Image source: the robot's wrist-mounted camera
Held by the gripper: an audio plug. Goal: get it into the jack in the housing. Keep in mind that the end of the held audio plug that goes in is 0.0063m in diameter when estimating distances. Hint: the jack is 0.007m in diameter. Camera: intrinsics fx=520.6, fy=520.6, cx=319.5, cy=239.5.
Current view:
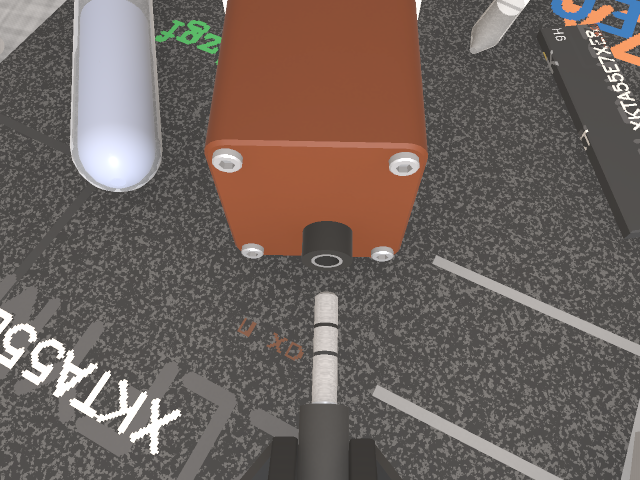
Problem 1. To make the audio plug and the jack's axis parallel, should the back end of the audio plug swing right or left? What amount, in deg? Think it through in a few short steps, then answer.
Tip at (326, 294)
30 mm back along its center line: (324, 407)
If it were straight, that would be at (324, 407)
The difference has a component of 0.3 px right
At about 4.01 px/mm, that's 0.3 / 4.01 = 0.1 mm
Its back end leans asin(0.1 / 30) = 0° that way
Answer: 0°
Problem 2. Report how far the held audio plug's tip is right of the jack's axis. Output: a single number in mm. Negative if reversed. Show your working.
Tip at (326, 294), jack at (326, 261)
Gap along the axis ≈ 10.1 mm
Pushed straight in, it lands at (327, 261)
Its miss has a component of 0.5 px right
Scale that way ≈ 3.52 px/mm
Offset = 0.5 / 3.52 = 0.1 mm
Answer: 0.1
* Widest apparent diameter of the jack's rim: 25 px
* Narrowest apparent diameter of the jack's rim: 10 px
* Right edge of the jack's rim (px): (339, 261)
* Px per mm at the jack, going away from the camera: 1.4
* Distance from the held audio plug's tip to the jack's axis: 0.1 mm
